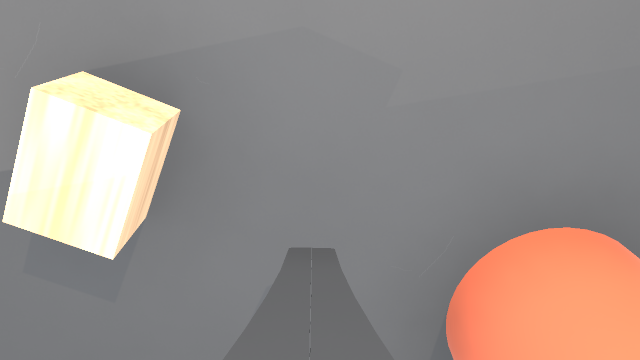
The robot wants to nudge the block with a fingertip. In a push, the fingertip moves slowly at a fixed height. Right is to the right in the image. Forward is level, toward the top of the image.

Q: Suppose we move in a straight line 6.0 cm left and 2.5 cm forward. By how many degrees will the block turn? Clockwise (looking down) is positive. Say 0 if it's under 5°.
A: 0

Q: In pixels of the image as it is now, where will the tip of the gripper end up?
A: (105, 179)

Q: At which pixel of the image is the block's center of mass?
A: (97, 162)
